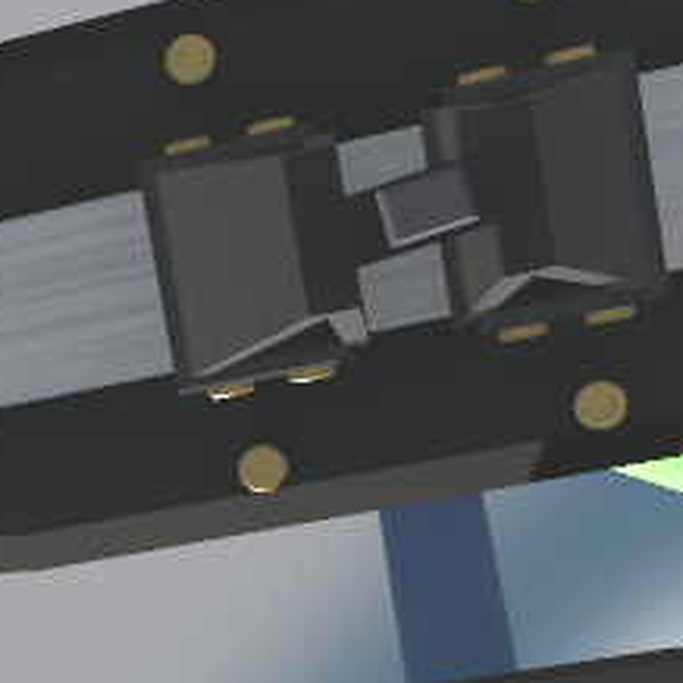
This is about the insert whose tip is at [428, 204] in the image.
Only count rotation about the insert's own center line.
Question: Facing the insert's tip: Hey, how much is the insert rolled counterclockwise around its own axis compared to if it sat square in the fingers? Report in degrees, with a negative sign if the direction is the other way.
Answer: 7
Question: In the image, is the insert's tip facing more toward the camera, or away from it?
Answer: Toward
